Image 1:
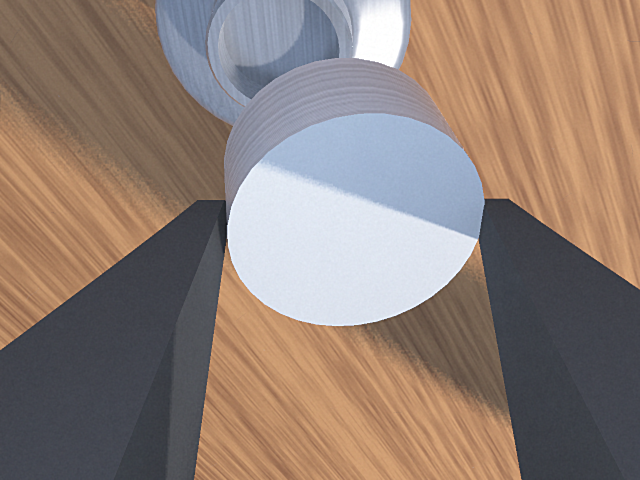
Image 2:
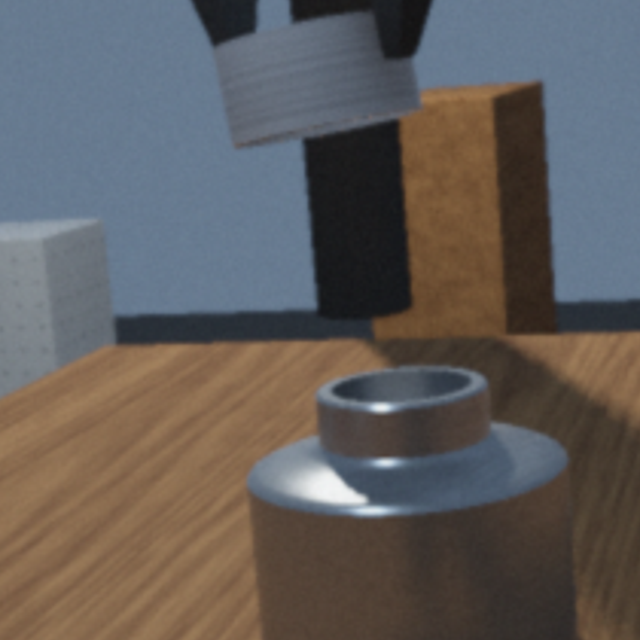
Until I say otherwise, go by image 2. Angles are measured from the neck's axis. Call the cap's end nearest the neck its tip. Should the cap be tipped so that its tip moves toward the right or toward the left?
Its tip should move toward the left.

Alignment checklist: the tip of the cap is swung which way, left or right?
right

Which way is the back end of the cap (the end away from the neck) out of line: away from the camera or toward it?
Away from the camera

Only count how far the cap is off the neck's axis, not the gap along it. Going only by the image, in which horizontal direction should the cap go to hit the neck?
Rightward

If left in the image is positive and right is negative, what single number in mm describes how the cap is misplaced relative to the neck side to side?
+12 mm

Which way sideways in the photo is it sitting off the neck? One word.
left

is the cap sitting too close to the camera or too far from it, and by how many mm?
too far from the camera, 10 mm

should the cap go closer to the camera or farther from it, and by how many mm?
closer to the camera, 10 mm
